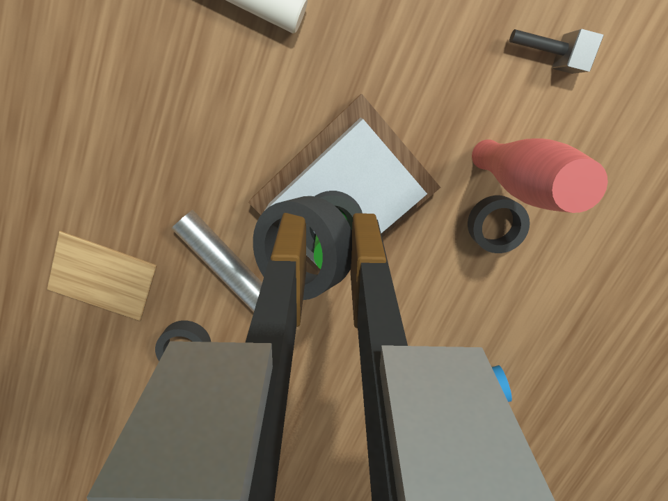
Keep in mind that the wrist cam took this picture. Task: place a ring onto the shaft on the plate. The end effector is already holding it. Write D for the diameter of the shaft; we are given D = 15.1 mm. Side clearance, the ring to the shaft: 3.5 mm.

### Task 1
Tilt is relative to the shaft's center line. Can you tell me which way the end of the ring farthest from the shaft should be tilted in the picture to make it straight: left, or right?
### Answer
Right

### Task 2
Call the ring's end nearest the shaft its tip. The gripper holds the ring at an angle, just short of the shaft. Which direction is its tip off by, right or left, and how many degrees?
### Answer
Right, 30 degrees

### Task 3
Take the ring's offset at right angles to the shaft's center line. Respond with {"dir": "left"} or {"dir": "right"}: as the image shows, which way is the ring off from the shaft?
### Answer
{"dir": "left"}

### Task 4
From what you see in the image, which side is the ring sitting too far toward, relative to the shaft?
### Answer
The left

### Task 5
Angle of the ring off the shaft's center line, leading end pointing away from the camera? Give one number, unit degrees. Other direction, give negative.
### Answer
0

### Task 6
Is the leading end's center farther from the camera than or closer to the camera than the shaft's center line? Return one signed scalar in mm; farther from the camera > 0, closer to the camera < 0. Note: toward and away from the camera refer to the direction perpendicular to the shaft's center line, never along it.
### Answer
-12.5

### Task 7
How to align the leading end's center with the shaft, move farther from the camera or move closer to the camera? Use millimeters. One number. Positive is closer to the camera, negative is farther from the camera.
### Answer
-12.5
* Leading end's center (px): x=313, y=243
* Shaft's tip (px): x=332, y=255
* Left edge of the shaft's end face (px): x=313, y=254
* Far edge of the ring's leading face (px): x=310, y=286
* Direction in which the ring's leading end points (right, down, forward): [0.50, -0.24, 0.83]
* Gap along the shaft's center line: 24.3 mm
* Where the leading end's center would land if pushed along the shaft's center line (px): x=315, y=224
